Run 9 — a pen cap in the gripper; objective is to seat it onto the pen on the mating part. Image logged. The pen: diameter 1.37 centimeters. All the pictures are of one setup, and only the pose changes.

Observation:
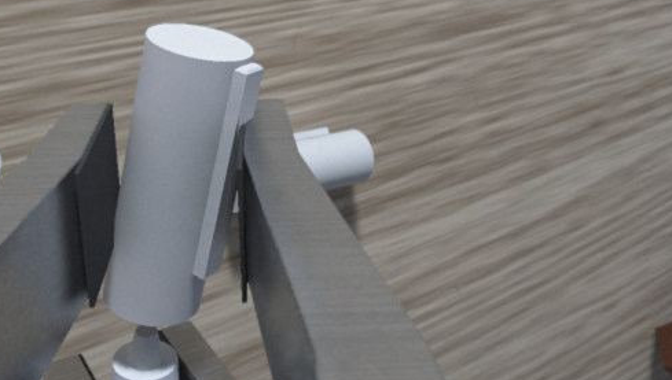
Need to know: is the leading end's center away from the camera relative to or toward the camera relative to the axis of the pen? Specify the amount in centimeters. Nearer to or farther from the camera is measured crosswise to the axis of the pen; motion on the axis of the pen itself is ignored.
Away, 0.21 cm
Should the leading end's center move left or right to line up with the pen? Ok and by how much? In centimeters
Left, 0.08 cm
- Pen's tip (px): (146, 330)
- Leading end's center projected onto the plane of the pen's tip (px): (150, 323)

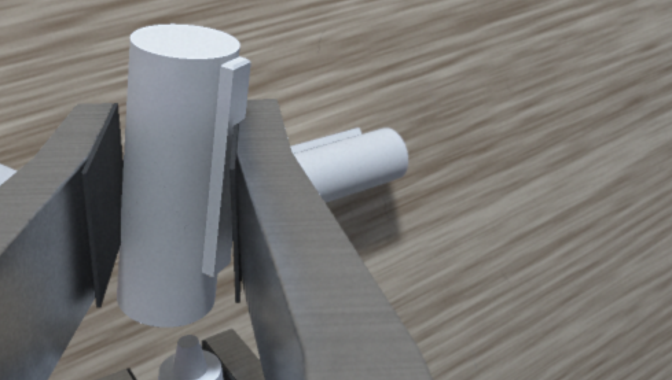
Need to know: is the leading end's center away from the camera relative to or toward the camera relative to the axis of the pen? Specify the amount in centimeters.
Toward, 0.02 cm
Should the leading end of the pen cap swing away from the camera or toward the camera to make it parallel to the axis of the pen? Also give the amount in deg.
Toward, 2°
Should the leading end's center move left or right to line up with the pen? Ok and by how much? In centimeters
Right, 0.36 cm
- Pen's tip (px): (188, 341)
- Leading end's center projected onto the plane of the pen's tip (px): (169, 344)

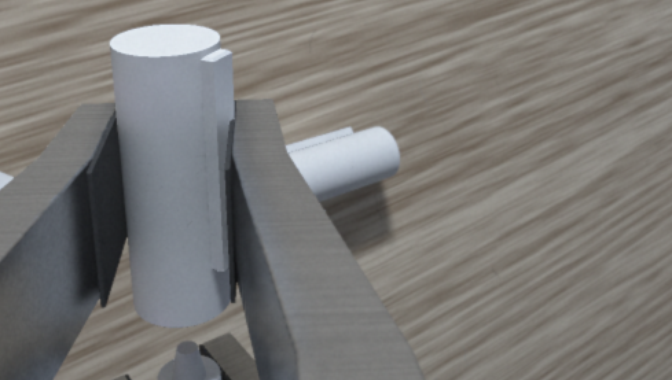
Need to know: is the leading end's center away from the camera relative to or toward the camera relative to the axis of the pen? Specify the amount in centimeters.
Toward, 0.03 cm
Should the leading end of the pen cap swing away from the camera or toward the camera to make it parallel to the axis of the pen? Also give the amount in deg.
0°
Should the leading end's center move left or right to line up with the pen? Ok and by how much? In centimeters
Right, 0.01 cm
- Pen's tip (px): (187, 347)
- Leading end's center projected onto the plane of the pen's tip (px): (186, 348)

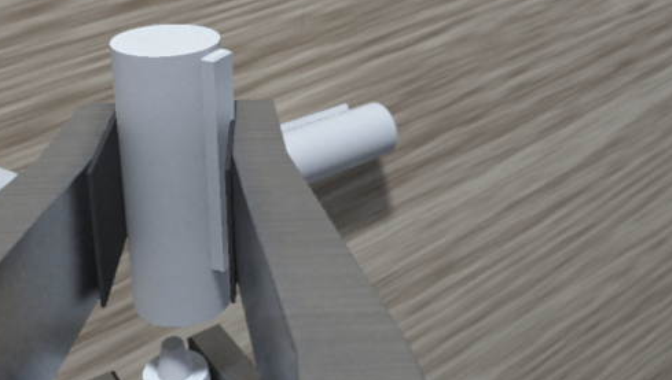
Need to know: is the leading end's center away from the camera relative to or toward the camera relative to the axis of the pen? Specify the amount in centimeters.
Away, 0.35 cm
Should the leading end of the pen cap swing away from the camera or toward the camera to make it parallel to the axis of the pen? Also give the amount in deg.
Away, 2°
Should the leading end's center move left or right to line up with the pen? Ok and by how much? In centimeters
Left, 0.30 cm
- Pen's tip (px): (172, 343)
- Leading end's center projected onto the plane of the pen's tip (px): (186, 329)

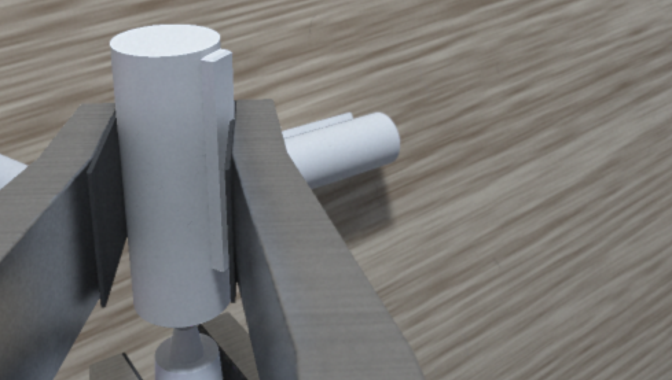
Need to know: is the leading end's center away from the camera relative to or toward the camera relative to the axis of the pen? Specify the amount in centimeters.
0.00 cm
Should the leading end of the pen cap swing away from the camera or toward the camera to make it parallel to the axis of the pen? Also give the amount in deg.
0°
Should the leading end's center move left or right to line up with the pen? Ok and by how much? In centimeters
0.00 cm
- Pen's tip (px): (184, 324)
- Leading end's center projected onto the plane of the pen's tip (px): (184, 324)

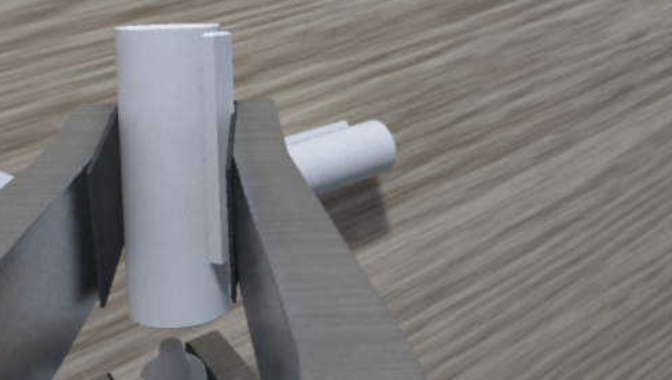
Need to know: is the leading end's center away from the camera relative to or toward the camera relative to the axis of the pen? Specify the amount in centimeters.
Toward, 0.13 cm
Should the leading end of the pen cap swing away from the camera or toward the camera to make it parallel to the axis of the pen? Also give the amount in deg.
Away, 14°
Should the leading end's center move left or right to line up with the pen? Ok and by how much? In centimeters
Left, 0.21 cm
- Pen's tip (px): (170, 344)
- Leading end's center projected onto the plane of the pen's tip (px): (182, 347)

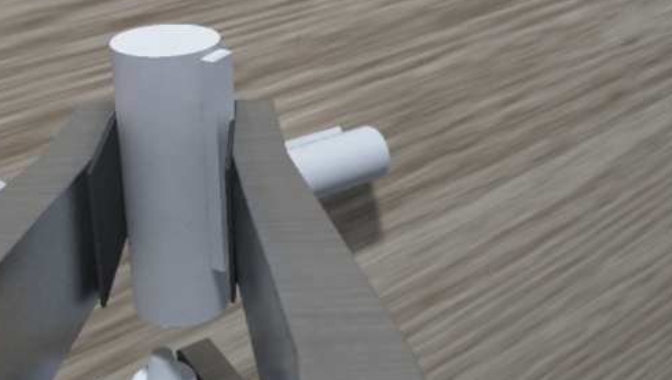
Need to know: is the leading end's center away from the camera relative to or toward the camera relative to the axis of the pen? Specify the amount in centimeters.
Away, 0.35 cm
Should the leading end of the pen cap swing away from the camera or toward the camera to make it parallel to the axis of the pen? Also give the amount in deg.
0°
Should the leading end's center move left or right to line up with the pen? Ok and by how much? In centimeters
Left, 0.48 cm
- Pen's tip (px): (161, 353)
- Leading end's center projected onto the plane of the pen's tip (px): (185, 338)

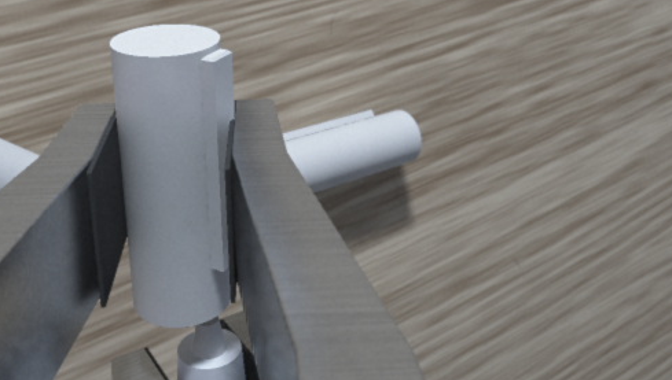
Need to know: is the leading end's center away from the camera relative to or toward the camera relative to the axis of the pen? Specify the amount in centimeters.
Away, 0.12 cm
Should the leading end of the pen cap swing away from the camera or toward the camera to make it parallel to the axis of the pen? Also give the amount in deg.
0°
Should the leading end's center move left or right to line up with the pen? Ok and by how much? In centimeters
Right, 0.44 cm
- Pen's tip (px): (207, 319)
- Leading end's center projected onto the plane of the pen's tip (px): (184, 317)
